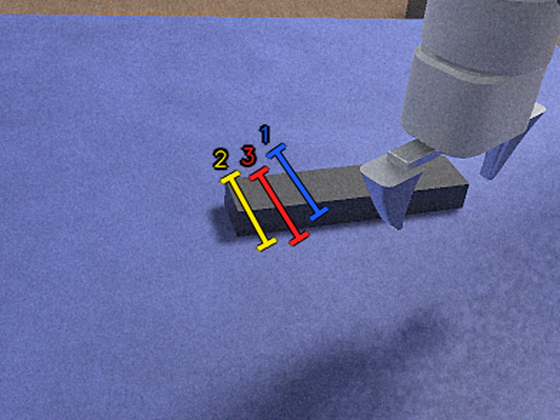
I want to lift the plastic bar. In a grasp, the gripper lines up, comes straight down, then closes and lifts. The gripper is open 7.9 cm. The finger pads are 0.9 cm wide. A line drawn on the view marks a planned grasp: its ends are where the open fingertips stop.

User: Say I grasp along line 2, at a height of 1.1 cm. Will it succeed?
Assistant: Yes
